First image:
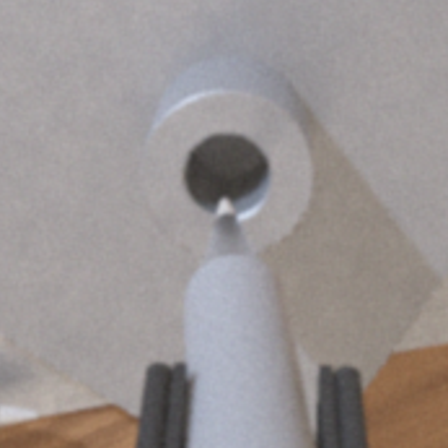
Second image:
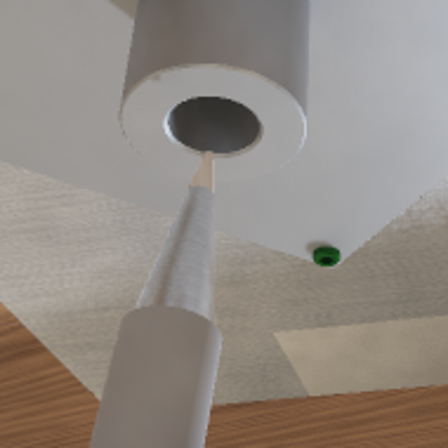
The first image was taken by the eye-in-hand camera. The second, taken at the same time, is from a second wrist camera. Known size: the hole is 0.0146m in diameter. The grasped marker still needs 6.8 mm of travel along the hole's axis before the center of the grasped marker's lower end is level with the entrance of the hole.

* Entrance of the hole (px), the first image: (227, 176)
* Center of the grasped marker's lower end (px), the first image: (225, 203)
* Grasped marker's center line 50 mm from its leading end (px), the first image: (243, 379)
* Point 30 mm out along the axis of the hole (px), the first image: (220, 245)
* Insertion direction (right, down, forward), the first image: [0.01, -0.16, 0.99]
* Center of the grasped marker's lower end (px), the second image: (209, 154)
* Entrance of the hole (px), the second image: (213, 128)
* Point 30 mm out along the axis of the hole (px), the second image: (197, 293)
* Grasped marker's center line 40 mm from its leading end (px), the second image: (159, 387)
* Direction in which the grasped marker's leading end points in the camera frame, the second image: [0.08, -0.77, 0.63]
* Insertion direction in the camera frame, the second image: [0.00, -0.82, 0.58]
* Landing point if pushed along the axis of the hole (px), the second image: (212, 119)
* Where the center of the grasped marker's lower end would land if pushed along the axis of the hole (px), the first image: (226, 189)
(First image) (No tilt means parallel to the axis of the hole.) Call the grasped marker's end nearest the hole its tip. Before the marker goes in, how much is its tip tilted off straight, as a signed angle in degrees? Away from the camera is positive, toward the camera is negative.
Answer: -4°
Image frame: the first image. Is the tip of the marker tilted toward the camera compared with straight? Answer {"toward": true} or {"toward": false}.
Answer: {"toward": true}
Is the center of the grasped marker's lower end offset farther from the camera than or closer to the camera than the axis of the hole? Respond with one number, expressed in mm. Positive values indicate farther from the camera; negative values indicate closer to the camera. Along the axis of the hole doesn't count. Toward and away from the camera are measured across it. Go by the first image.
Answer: 2.2
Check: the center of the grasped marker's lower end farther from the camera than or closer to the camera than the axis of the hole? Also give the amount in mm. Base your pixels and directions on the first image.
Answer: Farther, 2.2 mm
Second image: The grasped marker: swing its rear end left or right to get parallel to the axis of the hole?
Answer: Right
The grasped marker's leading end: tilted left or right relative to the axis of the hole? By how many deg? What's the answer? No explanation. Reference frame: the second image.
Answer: Right, 5 degrees
